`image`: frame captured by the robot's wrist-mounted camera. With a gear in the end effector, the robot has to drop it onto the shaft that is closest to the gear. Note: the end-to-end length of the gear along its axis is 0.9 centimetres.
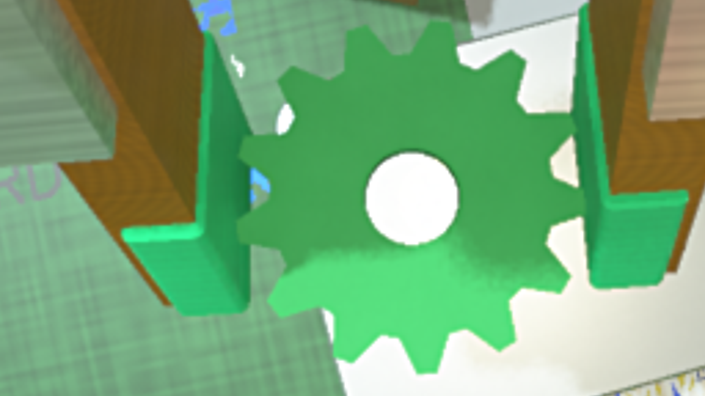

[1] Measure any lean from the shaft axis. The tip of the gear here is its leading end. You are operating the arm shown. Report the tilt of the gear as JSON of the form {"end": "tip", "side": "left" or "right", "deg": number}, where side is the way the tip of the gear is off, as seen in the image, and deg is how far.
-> {"end": "tip", "side": "left", "deg": 4}
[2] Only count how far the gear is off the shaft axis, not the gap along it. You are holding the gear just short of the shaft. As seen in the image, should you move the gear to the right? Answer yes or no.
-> Yes
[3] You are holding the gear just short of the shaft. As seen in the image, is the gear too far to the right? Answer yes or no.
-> No
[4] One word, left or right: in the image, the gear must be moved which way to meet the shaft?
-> right
